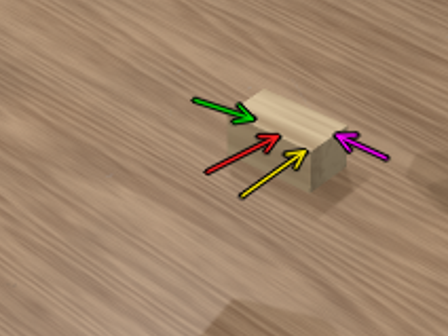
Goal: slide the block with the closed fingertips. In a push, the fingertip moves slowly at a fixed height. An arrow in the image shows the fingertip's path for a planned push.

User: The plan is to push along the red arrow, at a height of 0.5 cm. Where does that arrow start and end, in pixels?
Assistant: From (207, 172) to (277, 136)

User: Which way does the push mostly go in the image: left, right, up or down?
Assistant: right

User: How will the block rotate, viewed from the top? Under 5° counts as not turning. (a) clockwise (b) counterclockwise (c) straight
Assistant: a
